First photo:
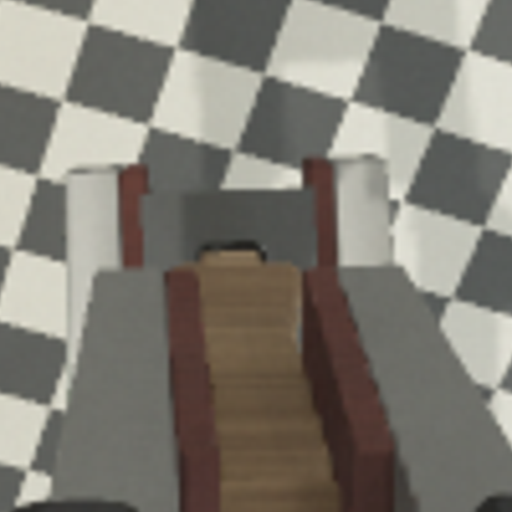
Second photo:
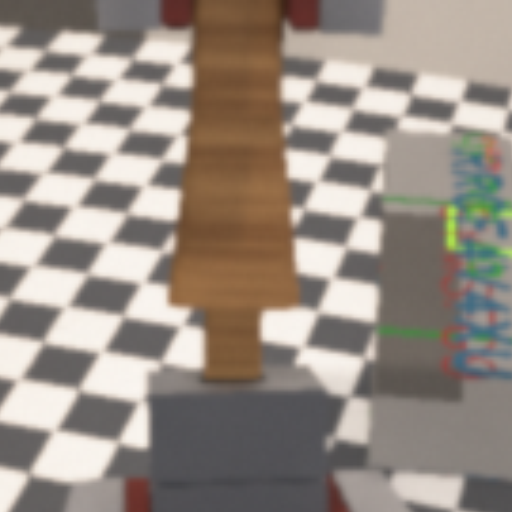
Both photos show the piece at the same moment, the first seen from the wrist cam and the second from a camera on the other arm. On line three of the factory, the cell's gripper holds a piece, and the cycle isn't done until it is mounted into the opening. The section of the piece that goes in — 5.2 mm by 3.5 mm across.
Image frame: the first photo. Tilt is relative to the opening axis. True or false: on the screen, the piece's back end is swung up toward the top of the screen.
False
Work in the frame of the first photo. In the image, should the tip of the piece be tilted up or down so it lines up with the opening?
down
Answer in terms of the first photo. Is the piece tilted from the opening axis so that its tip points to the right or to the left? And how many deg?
left, 2 degrees
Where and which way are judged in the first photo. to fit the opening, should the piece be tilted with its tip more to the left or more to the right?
right
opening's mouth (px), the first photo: [230, 267]
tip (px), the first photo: [230, 269]
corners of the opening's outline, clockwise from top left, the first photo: [197, 246], [262, 243], [264, 289], [199, 292]
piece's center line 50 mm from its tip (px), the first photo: [264, 447]
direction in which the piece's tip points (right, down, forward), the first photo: [0.06, -0.33, 0.94]
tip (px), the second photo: [231, 373]
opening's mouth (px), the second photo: [232, 378]
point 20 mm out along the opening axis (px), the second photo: [225, 160]
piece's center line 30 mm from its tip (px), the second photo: [237, 48]
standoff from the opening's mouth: 0.5 mm
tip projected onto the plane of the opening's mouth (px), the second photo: [231, 378]
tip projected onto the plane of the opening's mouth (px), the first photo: [230, 269]
